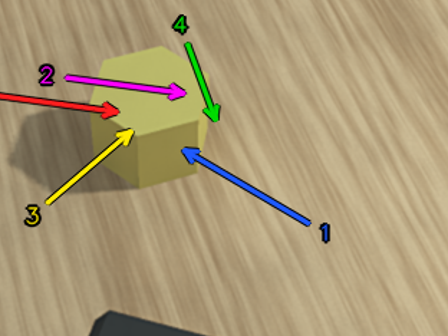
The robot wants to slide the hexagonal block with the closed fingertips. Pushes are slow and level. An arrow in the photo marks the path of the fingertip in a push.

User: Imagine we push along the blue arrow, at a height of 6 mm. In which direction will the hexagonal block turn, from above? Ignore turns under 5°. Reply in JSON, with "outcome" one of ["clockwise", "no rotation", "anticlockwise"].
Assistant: {"outcome": "no rotation"}
